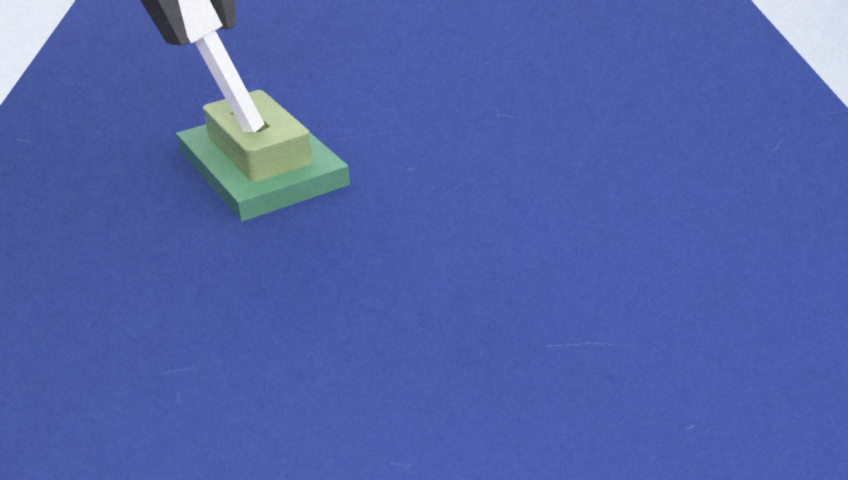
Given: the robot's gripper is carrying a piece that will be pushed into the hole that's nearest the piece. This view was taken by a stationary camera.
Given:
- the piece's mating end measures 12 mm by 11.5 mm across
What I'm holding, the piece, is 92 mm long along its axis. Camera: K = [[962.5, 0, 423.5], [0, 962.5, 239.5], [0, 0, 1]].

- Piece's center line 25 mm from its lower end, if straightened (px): (247, 85)
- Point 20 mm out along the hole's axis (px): (253, 93)
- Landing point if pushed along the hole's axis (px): (254, 130)
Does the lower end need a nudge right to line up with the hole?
Yes
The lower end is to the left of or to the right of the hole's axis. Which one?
Left
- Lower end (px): (254, 127)
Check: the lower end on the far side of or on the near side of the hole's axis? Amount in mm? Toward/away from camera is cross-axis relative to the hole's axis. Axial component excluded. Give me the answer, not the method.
4 mm to the near side
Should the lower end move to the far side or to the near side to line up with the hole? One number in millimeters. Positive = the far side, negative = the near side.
4
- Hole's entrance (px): (258, 126)
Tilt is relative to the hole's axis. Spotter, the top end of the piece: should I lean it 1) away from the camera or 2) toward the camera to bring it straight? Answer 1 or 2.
1
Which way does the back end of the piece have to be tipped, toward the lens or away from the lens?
Away from the lens
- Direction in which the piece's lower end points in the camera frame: [0.30, 0.70, 0.65]
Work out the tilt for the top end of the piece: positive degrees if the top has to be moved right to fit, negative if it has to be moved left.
+17°
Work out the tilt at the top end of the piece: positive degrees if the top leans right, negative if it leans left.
-17°
